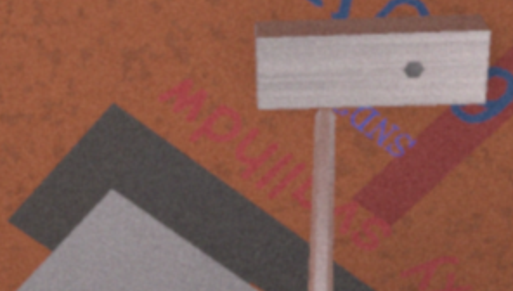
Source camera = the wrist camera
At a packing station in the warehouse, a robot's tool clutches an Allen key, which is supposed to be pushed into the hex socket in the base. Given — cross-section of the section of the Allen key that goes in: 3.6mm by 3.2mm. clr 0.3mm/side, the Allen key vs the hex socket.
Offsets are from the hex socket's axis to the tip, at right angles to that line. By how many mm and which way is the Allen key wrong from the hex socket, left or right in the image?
19.0 mm left
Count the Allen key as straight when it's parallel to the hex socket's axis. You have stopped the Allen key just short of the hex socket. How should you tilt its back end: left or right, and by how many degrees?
Right, 8°
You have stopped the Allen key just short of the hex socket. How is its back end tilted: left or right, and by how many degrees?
Left, 8°
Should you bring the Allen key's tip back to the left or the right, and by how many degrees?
The left, 8°
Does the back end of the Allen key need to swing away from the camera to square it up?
No
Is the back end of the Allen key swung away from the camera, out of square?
Yes
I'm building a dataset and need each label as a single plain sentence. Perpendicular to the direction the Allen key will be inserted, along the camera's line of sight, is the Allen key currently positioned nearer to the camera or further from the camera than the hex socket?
It is positioned nearer to the camera.
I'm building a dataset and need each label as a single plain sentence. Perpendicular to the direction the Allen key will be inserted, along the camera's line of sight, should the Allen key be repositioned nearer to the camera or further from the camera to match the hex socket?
It should be repositioned further from the camera.
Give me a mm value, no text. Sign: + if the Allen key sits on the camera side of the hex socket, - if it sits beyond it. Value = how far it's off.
7.1
